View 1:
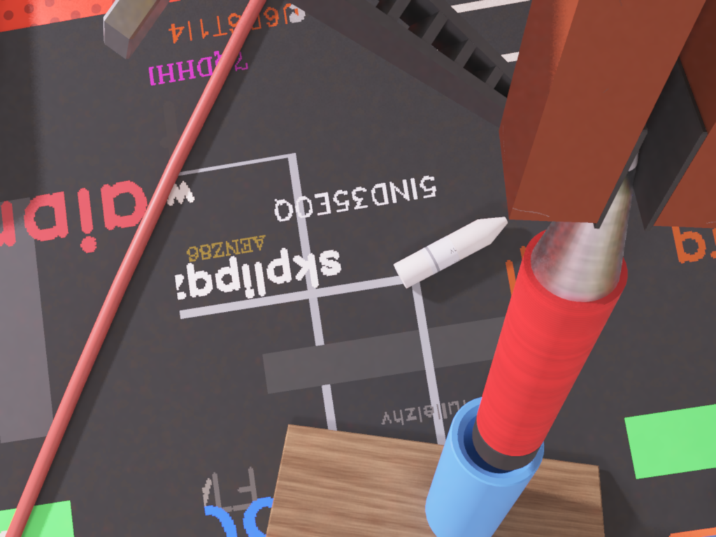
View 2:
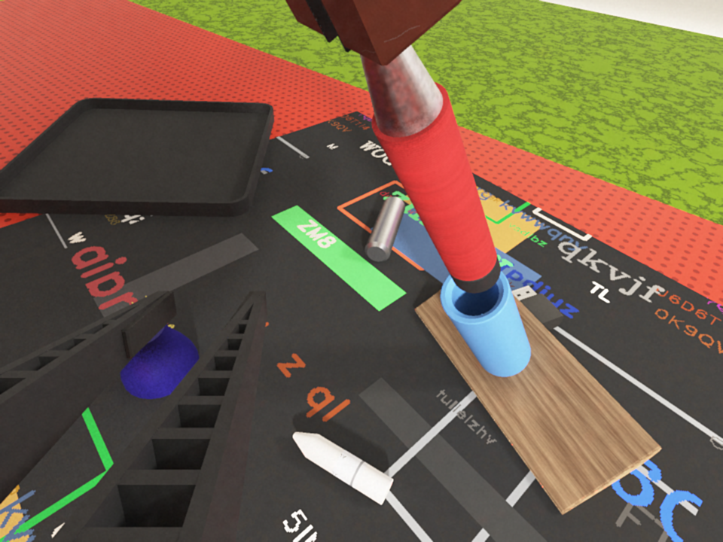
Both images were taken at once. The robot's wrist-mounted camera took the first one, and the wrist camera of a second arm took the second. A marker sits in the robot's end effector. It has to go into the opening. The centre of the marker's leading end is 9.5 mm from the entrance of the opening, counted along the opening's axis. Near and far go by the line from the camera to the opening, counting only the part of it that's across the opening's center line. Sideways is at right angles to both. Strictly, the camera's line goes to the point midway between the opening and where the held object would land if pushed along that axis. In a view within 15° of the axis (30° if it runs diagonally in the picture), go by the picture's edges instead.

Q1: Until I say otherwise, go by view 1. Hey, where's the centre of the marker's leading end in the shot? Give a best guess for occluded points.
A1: (504, 439)
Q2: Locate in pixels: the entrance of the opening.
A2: (497, 439)
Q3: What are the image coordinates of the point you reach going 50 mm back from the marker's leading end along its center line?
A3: (546, 336)
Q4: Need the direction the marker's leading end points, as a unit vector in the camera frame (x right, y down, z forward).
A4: [0.02, 0.59, 0.81]
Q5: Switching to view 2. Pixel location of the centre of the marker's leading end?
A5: (476, 272)
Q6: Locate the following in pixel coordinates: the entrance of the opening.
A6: (473, 292)
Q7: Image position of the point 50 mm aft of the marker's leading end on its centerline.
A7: (437, 179)
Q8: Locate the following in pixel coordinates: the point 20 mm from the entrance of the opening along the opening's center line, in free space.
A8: (459, 264)
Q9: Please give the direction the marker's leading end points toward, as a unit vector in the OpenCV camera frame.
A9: [0.40, 0.45, 0.80]
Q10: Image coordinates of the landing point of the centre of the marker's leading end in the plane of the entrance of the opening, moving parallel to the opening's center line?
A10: (482, 285)
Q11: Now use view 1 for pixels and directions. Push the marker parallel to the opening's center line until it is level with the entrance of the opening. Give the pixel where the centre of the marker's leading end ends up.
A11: (497, 453)
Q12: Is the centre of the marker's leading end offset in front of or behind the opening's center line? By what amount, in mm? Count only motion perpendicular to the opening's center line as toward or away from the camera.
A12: In front, 3.4 mm
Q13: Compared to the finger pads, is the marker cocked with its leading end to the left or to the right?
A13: Right
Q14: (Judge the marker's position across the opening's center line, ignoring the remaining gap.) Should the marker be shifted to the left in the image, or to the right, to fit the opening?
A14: It should be shifted to the left.
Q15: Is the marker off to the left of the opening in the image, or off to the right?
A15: It's off to the right.
